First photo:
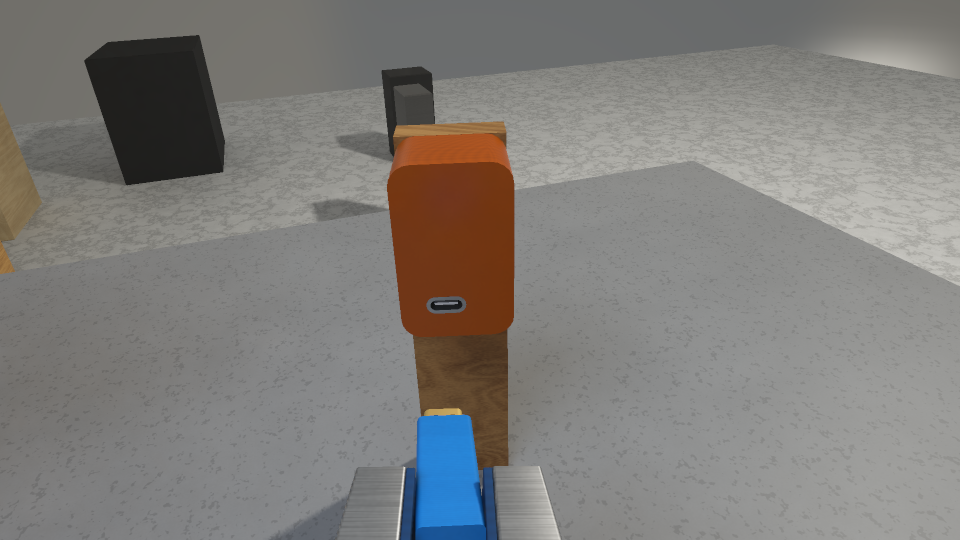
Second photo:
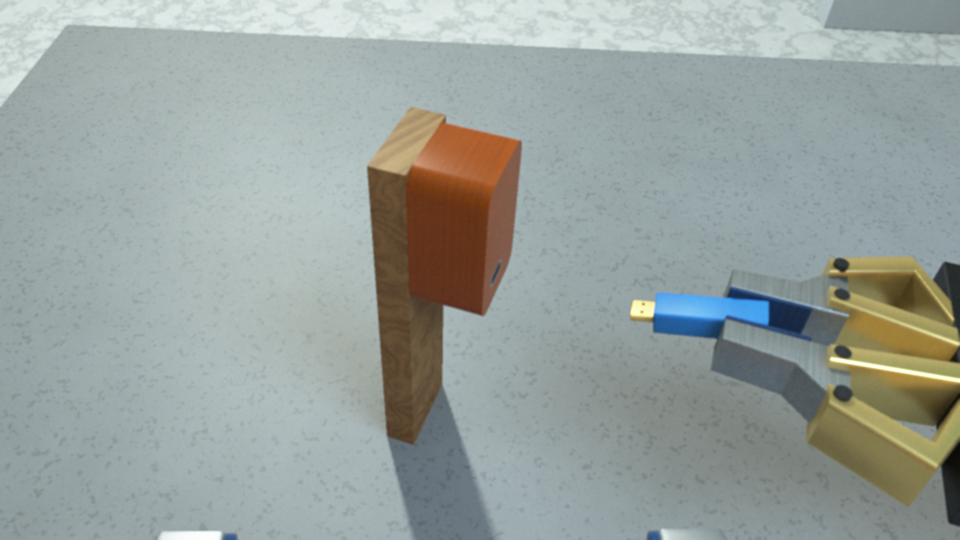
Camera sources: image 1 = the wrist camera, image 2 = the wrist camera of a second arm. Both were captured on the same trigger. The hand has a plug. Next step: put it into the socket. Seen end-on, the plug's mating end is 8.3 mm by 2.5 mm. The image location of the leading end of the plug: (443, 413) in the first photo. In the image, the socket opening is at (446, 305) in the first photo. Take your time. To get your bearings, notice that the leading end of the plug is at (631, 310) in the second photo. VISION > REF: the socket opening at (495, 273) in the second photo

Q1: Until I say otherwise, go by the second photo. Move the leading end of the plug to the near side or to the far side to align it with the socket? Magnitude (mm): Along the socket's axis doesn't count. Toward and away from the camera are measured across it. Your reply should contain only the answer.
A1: 0 mm

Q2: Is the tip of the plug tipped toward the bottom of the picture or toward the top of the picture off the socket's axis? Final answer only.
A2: down

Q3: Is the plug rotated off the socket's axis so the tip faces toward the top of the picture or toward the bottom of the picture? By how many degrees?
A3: 10° down

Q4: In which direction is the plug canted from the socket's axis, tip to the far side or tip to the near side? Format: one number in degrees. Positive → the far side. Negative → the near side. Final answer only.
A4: 6

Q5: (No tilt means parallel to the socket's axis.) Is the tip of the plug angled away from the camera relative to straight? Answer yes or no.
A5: yes

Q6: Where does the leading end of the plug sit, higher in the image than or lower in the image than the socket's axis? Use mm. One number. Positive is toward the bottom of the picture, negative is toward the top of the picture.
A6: 0

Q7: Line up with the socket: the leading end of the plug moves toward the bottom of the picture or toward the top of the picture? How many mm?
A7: 0 mm
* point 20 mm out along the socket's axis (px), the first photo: (445, 347)
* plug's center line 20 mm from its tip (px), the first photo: (446, 470)
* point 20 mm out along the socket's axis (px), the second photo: (556, 289)
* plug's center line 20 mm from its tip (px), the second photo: (698, 316)
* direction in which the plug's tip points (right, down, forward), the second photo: [-0.95, -0.08, 0.30]
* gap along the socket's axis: 44 mm
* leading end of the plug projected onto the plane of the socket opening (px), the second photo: (495, 273)
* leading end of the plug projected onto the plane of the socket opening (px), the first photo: (445, 305)

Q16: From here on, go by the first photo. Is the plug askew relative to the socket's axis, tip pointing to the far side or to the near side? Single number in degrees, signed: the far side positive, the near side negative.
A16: 11

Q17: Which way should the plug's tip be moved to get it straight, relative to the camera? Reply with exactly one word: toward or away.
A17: toward
